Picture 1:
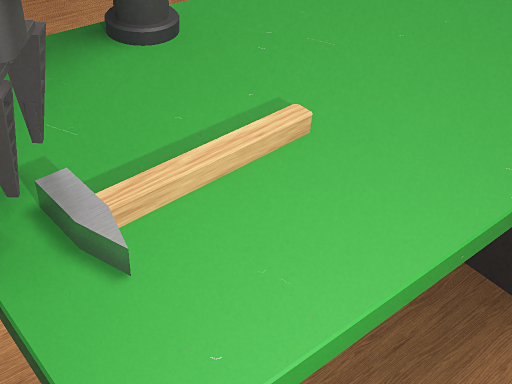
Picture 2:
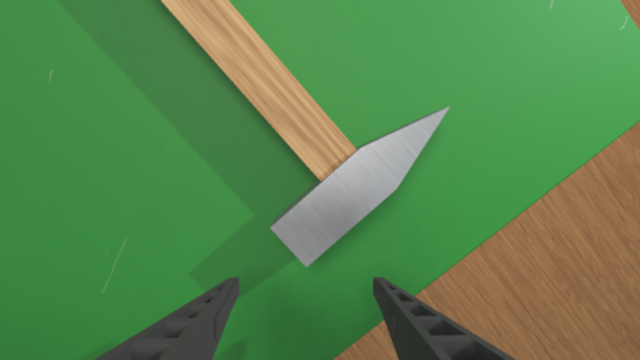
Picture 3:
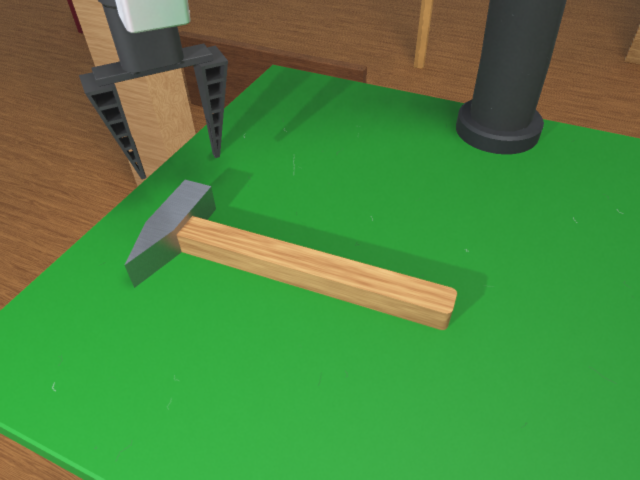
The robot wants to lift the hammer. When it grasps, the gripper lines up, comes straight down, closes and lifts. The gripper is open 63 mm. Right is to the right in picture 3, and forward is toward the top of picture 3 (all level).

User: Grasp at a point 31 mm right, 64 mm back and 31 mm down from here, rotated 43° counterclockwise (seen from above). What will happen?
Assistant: It's held firmly, and lifts cleanly.
